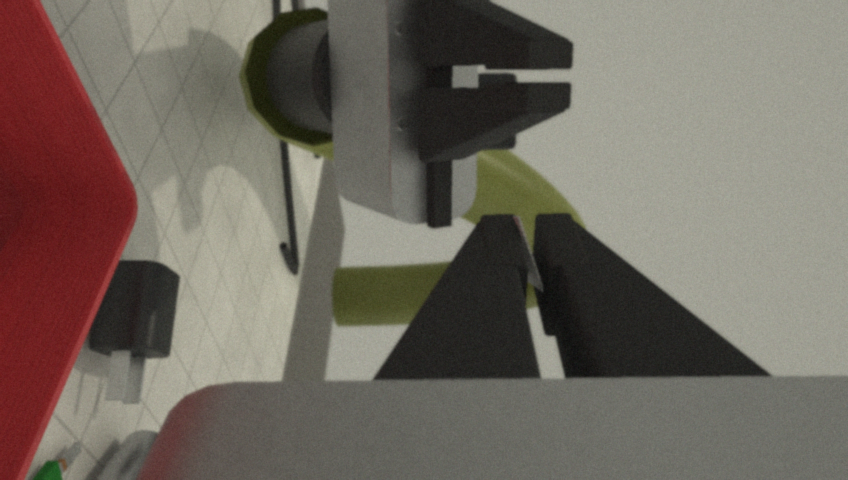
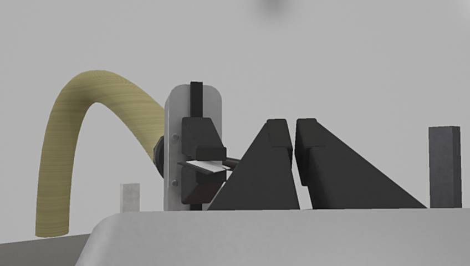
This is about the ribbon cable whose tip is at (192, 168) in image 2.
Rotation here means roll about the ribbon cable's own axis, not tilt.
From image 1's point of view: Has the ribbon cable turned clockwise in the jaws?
no
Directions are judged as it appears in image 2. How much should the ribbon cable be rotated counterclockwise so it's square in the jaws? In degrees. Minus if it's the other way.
+18
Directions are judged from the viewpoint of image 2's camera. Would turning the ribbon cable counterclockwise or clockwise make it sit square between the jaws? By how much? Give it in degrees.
counterclockwise, 18°
